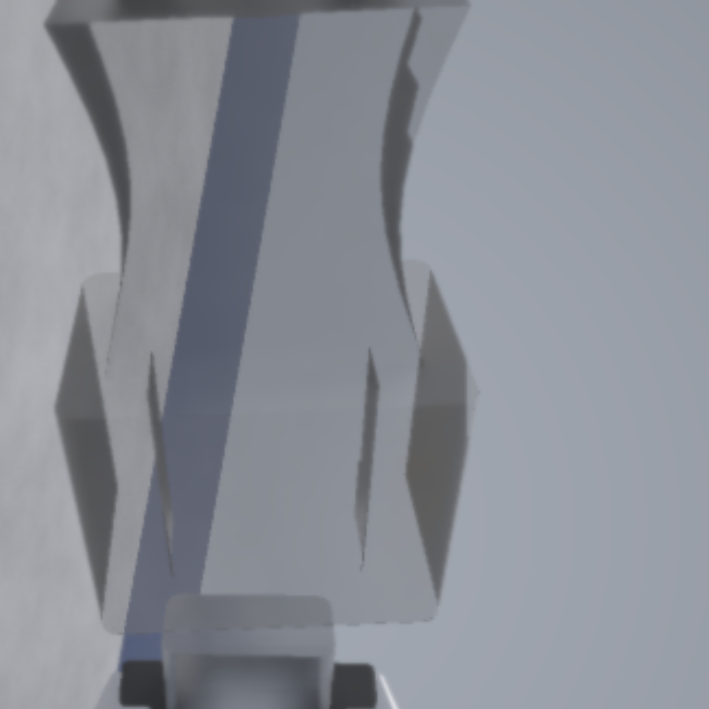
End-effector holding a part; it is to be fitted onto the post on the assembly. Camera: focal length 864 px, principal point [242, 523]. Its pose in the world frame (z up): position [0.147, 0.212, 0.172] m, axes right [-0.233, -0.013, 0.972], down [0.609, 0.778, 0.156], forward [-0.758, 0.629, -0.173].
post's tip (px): [248, 623]
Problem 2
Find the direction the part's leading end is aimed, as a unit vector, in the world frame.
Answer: [-0.09, 1.00, 0.03]
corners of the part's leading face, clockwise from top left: [119, 478], [402, 467], [441, 623], [100, 637]
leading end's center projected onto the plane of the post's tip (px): [263, 632]
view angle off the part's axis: 45°
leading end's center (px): [265, 544]
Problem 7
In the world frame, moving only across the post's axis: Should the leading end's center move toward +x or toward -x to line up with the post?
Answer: -x
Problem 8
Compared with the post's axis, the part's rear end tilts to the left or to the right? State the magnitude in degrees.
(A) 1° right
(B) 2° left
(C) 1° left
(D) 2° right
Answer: B
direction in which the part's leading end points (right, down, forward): [0.03, 0.73, 0.69]
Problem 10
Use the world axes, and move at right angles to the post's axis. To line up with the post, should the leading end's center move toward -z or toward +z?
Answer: -z
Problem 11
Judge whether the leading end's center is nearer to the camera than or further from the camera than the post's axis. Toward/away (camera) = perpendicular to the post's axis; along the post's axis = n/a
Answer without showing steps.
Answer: nearer
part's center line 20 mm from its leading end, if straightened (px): [271, 316]
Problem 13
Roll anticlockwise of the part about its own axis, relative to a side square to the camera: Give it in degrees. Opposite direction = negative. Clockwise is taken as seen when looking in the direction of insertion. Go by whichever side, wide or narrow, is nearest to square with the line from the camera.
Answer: 2
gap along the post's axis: 10.0 mm
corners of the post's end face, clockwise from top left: [167, 593], [330, 595], [336, 656], [159, 654]
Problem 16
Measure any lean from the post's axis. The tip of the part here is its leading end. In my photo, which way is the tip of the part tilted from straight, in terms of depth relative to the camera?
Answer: Away from the camera
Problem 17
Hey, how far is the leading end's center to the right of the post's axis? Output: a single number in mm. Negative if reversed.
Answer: 1.3
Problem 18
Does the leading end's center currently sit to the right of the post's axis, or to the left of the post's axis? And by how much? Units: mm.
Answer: right, 1.3 mm
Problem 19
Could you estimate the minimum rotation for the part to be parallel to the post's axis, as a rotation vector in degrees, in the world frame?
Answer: [0, 0, -8]
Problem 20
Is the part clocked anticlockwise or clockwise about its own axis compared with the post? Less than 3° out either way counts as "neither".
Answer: neither
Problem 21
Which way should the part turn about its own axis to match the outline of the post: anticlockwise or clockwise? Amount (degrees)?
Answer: clockwise, 2°
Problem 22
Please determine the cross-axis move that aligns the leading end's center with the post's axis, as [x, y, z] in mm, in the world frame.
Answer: [-0.9, 0.1, -1.5]
